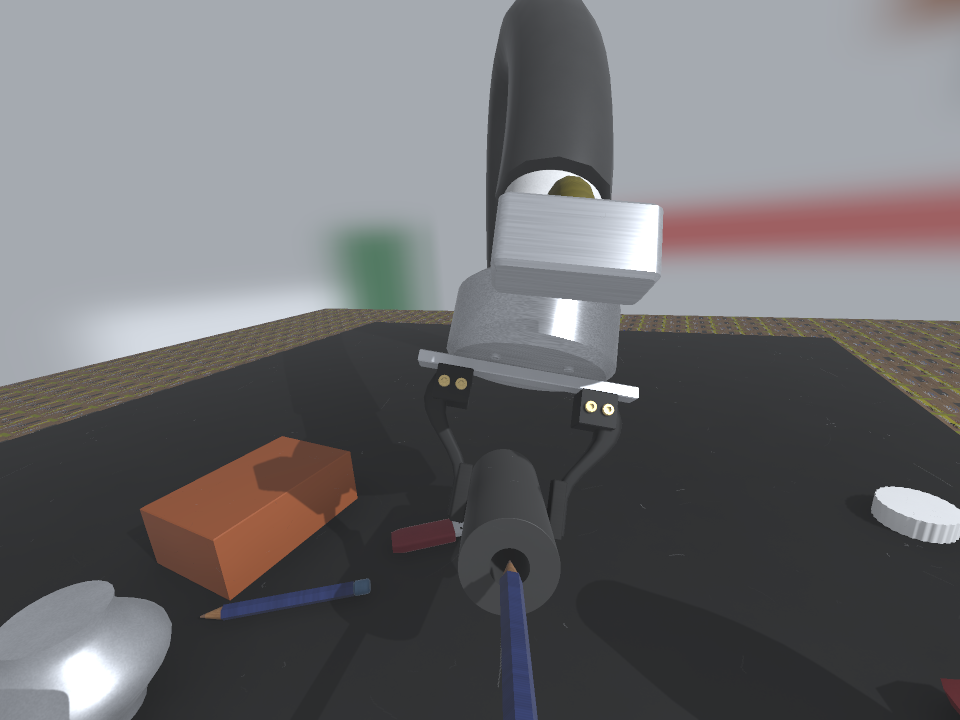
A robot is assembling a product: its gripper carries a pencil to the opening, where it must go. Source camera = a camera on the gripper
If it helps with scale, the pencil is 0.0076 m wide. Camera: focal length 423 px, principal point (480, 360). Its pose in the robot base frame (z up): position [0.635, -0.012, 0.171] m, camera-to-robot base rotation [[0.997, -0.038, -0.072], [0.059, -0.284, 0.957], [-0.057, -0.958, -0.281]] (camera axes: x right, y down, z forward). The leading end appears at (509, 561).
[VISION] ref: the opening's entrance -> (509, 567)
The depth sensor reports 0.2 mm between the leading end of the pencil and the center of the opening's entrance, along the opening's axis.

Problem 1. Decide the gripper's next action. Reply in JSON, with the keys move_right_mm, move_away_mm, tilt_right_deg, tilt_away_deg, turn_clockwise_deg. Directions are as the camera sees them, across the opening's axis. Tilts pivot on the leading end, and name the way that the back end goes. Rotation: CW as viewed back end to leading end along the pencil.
{"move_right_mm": -0.2, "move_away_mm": 2.4, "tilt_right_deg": 0, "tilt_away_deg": 0, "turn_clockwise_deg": 0}

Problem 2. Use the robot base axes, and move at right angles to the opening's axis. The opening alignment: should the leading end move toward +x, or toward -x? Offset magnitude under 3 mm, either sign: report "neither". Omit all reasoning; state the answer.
neither

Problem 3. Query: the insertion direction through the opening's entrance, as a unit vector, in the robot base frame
[-0.04, 0.98, -0.20]

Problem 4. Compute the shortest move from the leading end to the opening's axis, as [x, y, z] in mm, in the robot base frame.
[-0.1, -0.5, -2.3]
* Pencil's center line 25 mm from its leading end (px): (512, 608)
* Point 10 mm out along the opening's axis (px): (510, 585)
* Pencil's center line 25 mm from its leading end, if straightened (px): (512, 608)
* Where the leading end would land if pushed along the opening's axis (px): (509, 561)
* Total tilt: 0.1 degrees
